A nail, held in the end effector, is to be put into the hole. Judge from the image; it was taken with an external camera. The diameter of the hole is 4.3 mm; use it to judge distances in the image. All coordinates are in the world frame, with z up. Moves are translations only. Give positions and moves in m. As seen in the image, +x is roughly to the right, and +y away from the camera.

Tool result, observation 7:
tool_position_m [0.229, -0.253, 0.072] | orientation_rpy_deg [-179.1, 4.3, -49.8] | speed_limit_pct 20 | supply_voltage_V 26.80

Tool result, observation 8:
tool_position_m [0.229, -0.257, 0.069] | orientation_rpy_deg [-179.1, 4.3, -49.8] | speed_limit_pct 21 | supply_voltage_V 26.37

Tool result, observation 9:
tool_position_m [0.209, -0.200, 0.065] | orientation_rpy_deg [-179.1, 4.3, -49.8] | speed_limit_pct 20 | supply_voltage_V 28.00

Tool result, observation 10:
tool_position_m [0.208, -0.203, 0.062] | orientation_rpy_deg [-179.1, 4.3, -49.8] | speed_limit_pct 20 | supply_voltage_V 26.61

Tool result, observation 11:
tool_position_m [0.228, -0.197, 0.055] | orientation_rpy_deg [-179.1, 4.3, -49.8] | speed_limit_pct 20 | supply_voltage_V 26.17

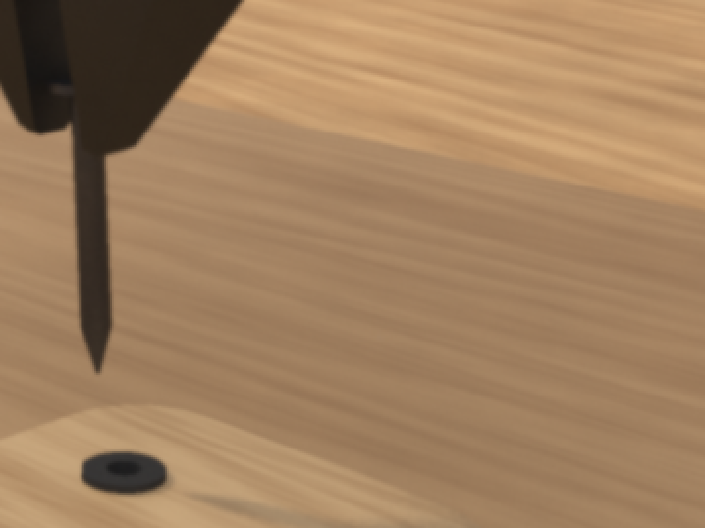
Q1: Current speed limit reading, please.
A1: 20%

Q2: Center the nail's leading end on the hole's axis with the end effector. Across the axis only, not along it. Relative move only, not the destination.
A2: [0.003, -0.002, 0.000]

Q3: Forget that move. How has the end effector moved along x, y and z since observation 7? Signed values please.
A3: [-0.001, 0.056, -0.017]
